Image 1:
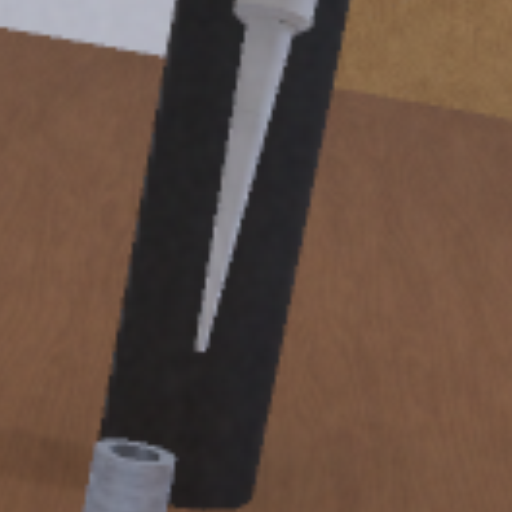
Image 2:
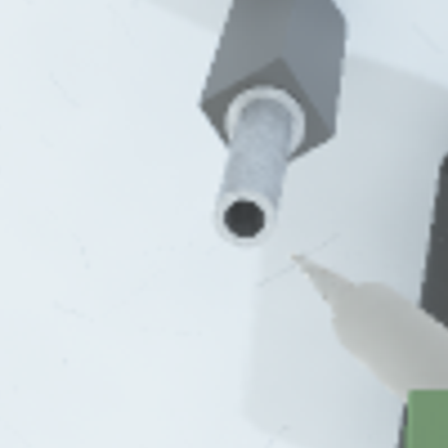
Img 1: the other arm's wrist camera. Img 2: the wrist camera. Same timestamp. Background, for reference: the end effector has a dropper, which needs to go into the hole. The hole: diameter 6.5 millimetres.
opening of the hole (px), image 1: (135, 452)
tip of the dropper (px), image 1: (199, 351)
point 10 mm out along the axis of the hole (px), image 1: (149, 373)
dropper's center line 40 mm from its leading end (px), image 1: (268, 34)
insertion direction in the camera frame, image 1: [-0.17, 0.95, 0.27]
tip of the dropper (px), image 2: (292, 253)
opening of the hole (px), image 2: (244, 219)
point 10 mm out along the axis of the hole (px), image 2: (238, 245)
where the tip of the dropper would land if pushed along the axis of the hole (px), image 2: (297, 220)
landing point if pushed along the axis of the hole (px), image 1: (181, 448)
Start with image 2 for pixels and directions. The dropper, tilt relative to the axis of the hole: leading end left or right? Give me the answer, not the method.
left
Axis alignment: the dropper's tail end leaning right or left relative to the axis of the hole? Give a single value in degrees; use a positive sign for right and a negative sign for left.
14
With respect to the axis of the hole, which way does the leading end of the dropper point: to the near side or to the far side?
far side
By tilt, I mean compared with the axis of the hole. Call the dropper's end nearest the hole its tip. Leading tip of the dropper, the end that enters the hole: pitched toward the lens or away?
Away
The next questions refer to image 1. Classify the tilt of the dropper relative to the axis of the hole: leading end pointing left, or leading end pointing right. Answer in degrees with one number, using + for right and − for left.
-2
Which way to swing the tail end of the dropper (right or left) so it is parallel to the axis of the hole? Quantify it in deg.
left, 2°
